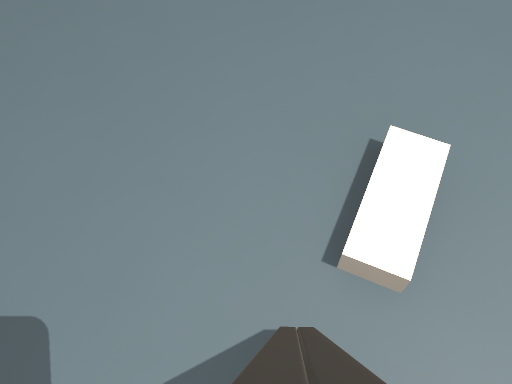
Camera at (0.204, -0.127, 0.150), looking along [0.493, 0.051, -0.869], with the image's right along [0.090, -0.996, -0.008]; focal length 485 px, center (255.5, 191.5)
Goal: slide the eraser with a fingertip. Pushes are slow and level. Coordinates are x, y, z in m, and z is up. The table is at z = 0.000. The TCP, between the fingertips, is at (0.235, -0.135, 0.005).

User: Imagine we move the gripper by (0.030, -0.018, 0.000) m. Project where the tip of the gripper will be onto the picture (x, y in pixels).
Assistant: (358, 259)

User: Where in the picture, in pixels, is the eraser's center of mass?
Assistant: (395, 204)

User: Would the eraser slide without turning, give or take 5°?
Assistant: Yes.
